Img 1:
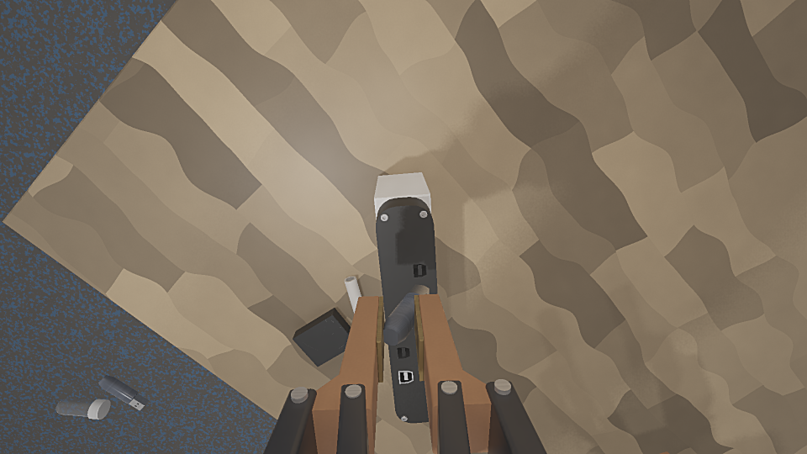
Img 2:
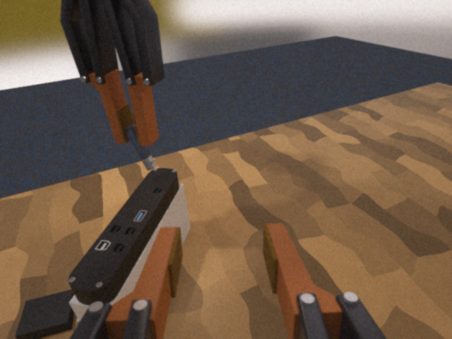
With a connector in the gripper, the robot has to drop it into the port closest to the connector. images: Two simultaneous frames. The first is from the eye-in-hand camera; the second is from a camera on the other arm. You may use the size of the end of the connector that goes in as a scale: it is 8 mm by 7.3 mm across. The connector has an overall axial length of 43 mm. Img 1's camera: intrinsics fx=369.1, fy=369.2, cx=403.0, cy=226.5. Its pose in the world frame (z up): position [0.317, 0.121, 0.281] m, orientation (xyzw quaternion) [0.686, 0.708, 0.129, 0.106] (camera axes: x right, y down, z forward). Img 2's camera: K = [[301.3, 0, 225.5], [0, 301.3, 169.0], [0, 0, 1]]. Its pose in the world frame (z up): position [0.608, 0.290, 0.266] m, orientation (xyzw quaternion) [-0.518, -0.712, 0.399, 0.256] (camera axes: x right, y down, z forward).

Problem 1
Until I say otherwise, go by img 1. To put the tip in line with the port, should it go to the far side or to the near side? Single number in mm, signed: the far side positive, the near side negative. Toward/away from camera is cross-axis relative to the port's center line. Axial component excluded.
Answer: 0.6
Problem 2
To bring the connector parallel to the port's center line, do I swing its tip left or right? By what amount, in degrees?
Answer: left, 21 degrees
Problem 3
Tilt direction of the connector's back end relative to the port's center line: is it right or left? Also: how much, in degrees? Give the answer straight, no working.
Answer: left, 21 degrees
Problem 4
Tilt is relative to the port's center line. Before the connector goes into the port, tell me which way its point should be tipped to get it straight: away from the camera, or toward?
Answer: Toward
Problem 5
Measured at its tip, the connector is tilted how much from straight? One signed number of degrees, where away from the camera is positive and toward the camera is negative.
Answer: +7°
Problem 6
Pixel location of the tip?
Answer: (422, 292)
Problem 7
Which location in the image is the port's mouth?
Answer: (420, 270)
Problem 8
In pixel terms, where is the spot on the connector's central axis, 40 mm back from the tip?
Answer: (393, 332)
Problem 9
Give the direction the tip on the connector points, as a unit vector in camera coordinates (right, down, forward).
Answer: [0.35, -0.26, 0.90]
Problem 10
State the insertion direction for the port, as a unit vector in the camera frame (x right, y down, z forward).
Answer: [-0.03, -0.33, 0.94]
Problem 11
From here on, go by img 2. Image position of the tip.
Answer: (152, 168)
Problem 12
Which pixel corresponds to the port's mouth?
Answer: (157, 190)
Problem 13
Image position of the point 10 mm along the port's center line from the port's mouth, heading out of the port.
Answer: (155, 182)
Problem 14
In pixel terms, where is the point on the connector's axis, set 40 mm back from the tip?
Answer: (131, 129)
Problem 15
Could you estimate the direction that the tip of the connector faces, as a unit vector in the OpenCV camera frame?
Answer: [0.38, 0.85, 0.37]
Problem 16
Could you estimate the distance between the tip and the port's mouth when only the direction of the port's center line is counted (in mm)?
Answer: 26.1 mm
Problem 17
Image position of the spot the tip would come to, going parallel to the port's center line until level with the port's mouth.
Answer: (157, 190)
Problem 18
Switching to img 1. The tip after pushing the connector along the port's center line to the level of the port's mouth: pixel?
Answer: (419, 269)
